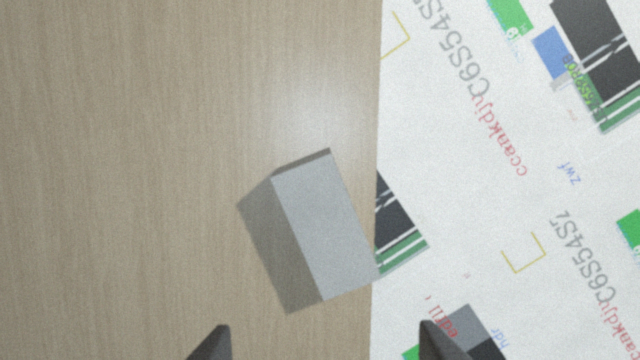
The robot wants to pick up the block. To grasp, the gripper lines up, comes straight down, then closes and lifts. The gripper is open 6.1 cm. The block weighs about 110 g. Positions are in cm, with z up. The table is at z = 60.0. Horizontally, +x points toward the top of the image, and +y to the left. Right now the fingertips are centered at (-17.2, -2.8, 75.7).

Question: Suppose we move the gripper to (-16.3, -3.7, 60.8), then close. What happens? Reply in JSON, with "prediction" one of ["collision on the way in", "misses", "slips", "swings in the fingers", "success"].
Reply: {"prediction": "collision on the way in"}
